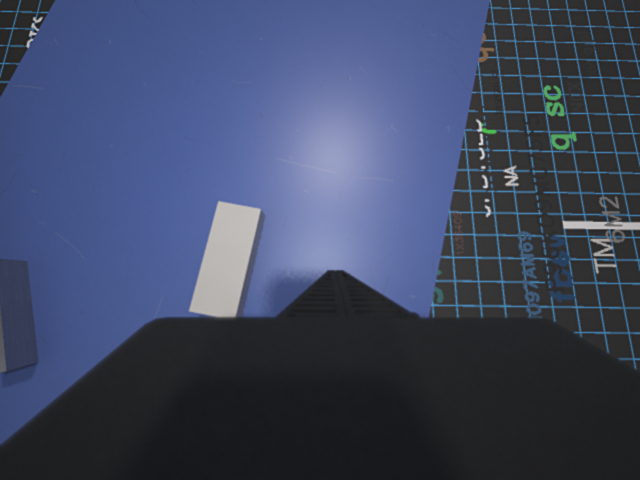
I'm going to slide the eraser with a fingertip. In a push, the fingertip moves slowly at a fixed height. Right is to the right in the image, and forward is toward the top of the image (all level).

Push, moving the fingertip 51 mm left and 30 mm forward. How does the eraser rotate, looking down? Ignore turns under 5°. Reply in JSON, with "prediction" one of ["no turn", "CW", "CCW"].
{"prediction": "CCW"}
